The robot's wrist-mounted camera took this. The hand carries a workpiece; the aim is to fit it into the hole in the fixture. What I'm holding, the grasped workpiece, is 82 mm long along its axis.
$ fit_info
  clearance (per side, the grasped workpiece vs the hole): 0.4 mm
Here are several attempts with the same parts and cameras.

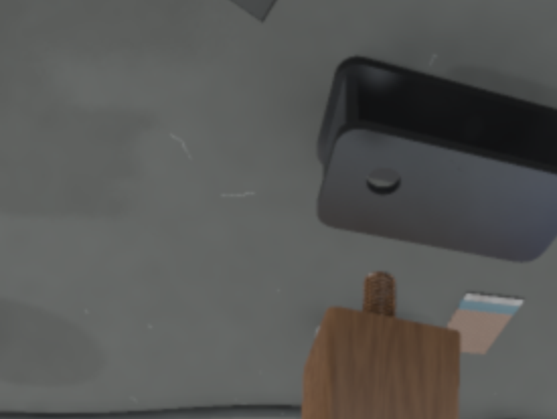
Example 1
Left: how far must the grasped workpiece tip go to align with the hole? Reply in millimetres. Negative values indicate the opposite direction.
-1.8
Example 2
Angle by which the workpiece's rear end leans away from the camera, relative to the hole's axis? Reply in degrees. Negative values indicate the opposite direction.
0
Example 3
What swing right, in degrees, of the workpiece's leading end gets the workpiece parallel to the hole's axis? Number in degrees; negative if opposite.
-3

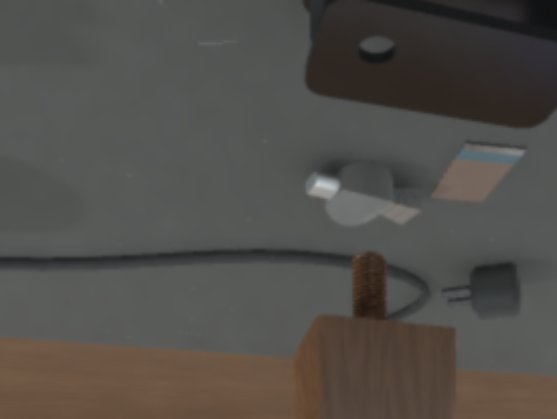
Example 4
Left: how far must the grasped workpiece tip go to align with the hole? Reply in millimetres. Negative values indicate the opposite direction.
-3.1
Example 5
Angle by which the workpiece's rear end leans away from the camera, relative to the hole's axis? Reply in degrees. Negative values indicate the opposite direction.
-5
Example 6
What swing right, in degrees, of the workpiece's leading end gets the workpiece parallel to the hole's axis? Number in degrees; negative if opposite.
-1
